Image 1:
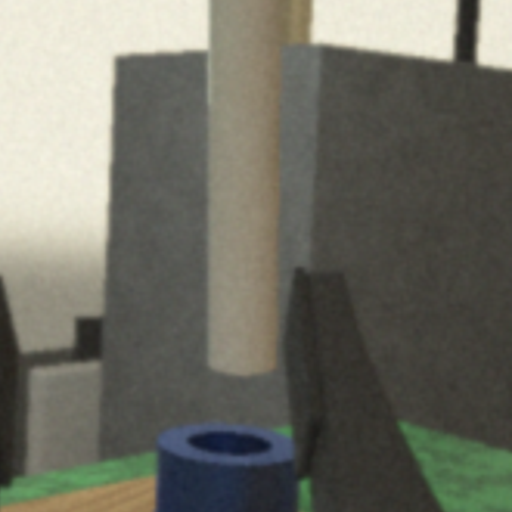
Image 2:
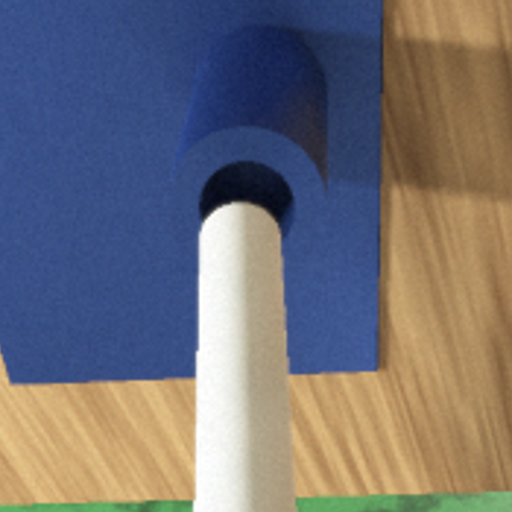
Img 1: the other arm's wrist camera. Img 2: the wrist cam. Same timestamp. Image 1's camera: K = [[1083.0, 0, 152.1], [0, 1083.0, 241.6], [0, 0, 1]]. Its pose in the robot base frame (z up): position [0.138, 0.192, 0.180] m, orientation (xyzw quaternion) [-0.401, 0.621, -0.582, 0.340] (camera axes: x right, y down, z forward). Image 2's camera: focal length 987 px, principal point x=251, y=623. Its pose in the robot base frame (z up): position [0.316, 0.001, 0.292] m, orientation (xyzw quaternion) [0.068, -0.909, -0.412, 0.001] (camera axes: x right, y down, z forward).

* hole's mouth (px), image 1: x=229, y=443
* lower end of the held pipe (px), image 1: x=242, y=363
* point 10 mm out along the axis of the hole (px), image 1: x=232, y=392
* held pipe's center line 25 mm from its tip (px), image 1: x=243, y=238
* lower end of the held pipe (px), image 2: x=240, y=239
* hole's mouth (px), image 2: x=247, y=209
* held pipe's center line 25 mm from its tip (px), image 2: x=242, y=339
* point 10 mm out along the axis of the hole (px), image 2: x=243, y=237
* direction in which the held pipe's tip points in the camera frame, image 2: [-0.02, -0.82, 0.57]
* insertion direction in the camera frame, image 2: [0.05, -0.75, 0.66]
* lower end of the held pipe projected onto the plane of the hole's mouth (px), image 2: x=246, y=196
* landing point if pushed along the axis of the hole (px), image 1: x=238, y=441
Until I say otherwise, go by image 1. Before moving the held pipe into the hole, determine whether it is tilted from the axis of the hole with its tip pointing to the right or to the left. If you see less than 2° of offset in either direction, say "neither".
right
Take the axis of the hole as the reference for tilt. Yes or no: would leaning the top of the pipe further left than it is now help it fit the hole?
no
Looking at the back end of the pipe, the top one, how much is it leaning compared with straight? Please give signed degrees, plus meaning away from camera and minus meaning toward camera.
-7.4°
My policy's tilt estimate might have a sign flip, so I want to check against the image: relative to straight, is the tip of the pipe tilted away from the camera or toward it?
The tip is tilted away from the camera.
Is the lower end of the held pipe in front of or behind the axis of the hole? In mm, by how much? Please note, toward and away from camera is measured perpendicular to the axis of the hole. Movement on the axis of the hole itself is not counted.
behind, 1.6 mm
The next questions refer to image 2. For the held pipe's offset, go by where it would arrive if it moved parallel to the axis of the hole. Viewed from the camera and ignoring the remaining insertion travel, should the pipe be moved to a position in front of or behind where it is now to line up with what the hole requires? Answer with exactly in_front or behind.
behind
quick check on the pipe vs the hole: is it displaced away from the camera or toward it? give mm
toward the camera, 2.3 mm
